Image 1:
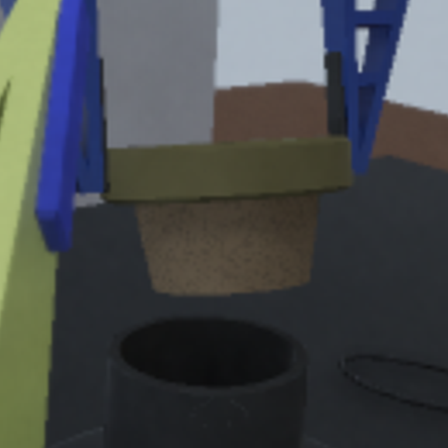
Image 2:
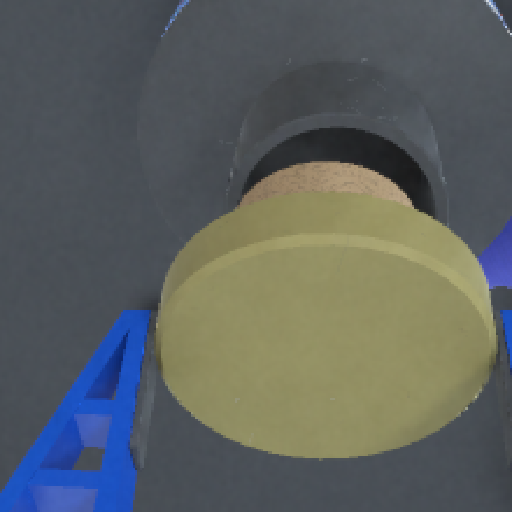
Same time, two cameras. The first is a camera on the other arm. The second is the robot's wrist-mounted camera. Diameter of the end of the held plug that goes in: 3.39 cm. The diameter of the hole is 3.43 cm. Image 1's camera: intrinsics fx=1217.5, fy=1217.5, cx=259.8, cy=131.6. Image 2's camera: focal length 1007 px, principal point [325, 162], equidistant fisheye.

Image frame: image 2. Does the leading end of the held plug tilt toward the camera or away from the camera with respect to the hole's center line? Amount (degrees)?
toward, 13.9°

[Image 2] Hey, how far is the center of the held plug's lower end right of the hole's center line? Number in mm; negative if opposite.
-2

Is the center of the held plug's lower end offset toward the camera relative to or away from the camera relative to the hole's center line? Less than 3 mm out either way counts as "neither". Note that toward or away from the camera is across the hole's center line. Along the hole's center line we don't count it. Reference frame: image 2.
toward
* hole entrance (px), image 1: [208, 350]
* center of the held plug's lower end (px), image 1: [231, 283]
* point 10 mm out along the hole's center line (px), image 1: [211, 301]
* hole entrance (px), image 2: [337, 218]
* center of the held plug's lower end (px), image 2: [325, 234]
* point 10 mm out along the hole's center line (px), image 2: [337, 247]
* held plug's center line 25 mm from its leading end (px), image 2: [325, 356]
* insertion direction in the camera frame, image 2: [0.01, -0.41, 0.91]
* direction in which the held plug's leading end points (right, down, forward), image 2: [0.00, -0.62, 0.78]
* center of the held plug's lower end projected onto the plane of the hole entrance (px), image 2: [326, 192]
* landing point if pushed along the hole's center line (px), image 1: [227, 359]

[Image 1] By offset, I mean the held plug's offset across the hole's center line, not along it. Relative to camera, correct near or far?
Far

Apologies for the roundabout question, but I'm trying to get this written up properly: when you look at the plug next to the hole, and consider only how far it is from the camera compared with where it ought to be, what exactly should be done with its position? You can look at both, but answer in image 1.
Move it farther from the camera
